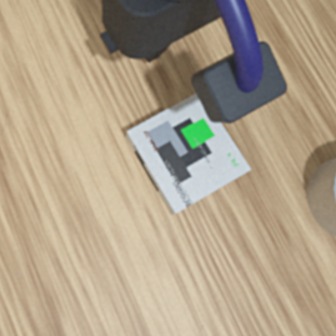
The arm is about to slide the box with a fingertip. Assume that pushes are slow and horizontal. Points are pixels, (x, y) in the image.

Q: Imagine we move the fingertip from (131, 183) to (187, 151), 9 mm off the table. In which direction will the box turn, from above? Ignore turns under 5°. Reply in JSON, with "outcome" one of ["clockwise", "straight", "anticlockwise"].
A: {"outcome": "straight"}
